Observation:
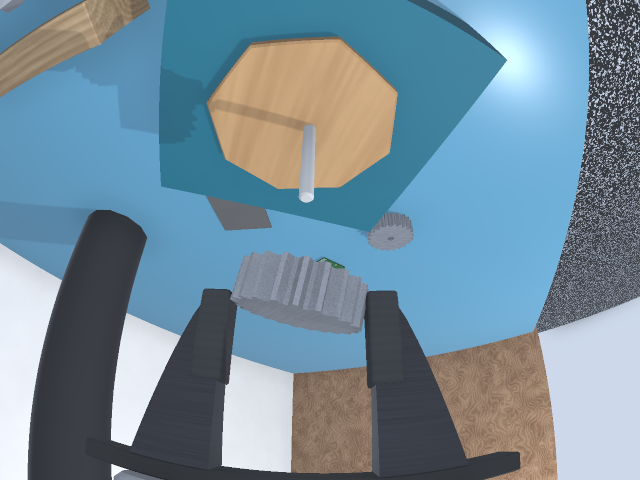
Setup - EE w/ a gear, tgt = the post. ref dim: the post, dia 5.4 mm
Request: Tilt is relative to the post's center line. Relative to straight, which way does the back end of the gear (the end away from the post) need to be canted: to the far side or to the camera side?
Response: Camera side

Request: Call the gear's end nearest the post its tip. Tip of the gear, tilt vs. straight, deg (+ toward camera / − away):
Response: 10°

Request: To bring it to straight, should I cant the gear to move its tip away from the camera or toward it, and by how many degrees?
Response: Tip away from the camera, 10°

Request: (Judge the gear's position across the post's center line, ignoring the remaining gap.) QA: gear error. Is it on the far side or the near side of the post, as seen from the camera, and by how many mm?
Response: Far side, 9.7 mm

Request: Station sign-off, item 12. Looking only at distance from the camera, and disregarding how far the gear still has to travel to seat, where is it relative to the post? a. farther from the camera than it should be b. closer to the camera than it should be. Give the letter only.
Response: a

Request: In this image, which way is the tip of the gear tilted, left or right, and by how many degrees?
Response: Right, 11 degrees

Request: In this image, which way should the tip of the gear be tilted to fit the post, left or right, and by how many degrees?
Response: Left, 11 degrees
